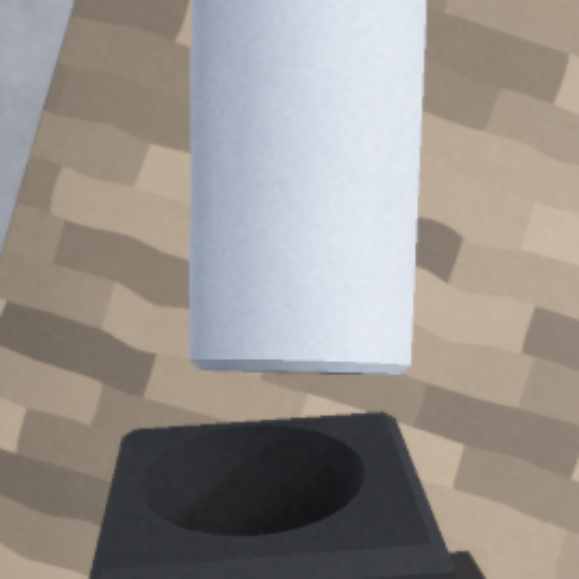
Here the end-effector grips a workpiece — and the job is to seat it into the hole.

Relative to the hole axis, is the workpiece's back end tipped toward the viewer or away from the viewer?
Away
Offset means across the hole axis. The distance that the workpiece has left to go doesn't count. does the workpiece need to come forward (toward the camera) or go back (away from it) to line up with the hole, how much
back, 0.9 mm
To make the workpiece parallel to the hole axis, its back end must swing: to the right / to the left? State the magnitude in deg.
5° left
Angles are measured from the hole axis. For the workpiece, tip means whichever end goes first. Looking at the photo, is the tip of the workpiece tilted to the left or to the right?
To the left.
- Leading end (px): (299, 372)
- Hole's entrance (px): (253, 474)
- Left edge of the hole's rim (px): (141, 481)
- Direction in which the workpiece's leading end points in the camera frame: [-0.02, 0.99, 0.15]
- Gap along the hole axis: 13.0 mm
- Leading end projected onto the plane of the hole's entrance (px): (304, 475)
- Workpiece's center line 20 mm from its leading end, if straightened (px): (290, 181)
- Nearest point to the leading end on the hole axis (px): (244, 372)
